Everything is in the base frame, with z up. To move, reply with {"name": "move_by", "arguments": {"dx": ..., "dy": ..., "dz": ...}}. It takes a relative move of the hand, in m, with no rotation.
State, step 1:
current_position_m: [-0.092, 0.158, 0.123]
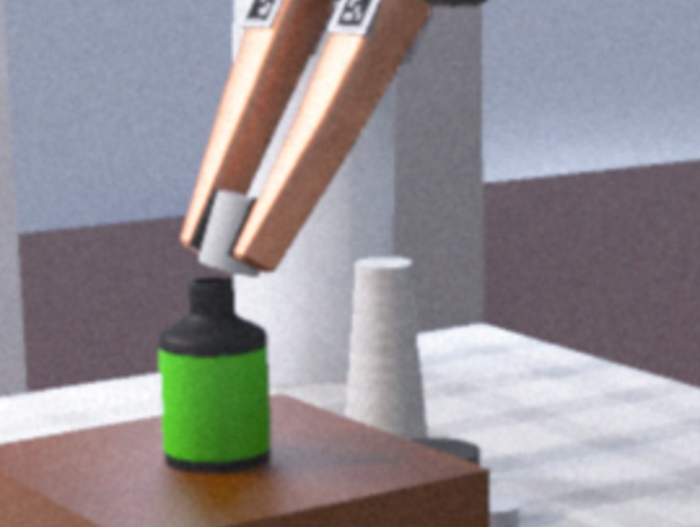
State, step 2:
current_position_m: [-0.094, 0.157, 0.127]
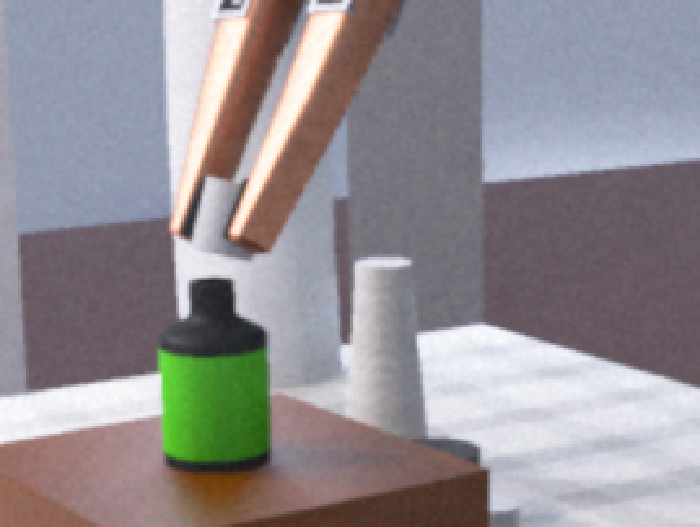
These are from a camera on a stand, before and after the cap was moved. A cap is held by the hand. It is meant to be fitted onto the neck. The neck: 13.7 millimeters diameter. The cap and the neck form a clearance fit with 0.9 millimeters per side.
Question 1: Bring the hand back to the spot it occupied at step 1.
{"name": "move_by", "arguments": {"dx": 0.002, "dy": 0.001, "dz": -0.004}}
